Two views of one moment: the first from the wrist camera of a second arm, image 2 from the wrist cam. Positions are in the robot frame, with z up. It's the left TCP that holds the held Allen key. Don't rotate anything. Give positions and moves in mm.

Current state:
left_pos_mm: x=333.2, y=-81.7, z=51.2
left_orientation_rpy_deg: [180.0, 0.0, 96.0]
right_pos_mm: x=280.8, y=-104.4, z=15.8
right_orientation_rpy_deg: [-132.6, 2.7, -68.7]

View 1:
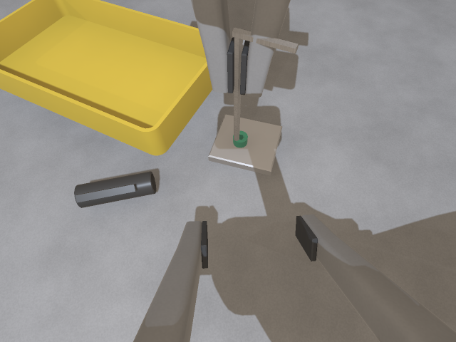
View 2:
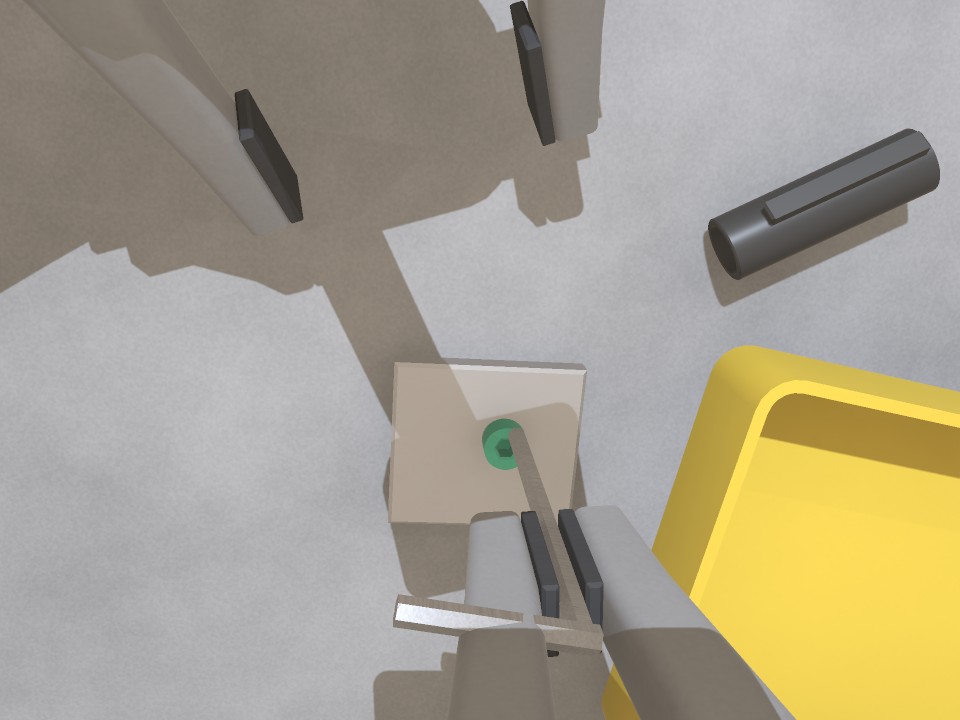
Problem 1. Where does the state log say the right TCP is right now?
x=280.8, y=-104.4, z=15.8

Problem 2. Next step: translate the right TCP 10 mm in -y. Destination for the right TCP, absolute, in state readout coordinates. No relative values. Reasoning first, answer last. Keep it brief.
Now at x=280.8, y=-104.4, z=15.8
Move by x=0.0, y=-10.0, z=0.0
x: 280.8 + 0.0 = 280.8
y: -104.4 - 10.0 = -114.4
z: 15.8 + 0.0 = 15.8
Final answer: x=280.8, y=-114.4, z=15.8

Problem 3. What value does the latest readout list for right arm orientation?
[-132.6, 2.7, -68.7]
